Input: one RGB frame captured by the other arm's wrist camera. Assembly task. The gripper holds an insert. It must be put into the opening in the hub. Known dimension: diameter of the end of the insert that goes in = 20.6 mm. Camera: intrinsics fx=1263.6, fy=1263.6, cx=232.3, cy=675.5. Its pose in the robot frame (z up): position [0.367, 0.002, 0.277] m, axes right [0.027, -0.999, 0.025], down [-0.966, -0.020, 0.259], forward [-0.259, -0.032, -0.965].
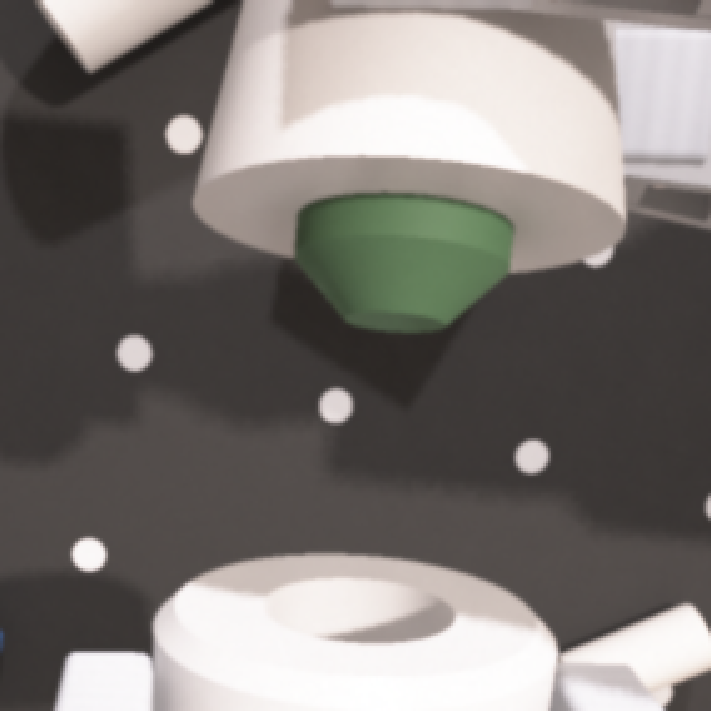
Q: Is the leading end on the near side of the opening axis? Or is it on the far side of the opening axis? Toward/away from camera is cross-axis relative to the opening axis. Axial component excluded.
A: near side
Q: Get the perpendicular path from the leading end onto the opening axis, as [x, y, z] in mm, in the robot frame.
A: [0.5, 0.9, -3.7]
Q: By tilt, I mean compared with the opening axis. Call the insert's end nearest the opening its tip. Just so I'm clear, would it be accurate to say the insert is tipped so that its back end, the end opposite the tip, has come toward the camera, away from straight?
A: No
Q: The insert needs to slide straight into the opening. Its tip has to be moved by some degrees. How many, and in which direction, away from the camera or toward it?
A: 18 degrees, away from the camera.
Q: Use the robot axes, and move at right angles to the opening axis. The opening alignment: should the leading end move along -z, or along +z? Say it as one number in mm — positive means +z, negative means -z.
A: -4
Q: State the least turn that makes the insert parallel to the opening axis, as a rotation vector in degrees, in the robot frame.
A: [-1, -17, 4]
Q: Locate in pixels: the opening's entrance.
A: [358, 609]
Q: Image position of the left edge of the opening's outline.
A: [263, 602]
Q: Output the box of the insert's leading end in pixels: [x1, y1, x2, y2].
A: [344, 312, 444, 332]
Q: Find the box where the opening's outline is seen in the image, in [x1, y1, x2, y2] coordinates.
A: [263, 578, 455, 644]
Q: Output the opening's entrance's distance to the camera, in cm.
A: 13.8 cm
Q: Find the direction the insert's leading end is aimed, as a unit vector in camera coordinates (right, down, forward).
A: [-0.09, 0.99, 0.10]
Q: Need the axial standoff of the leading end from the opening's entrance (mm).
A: 31 mm
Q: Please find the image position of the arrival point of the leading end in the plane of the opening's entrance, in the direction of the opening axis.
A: [371, 621]
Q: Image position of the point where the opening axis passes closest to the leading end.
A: [380, 317]
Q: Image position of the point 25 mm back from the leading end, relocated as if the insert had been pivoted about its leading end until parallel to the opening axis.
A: [417, 31]
